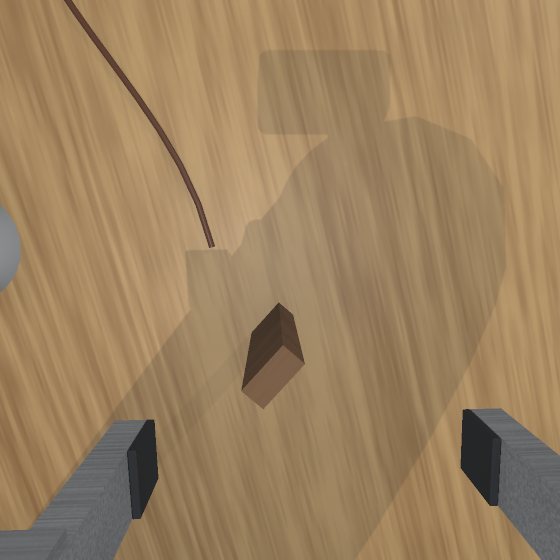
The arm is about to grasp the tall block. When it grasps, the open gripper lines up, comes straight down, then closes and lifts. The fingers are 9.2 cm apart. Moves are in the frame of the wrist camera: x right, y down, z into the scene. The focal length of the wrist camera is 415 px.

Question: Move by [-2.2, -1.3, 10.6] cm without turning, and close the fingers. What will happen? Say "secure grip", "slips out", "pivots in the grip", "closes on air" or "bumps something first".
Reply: secure grip

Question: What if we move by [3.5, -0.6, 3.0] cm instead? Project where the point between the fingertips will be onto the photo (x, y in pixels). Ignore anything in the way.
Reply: [398, 396]

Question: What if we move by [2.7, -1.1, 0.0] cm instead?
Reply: [398, 408]
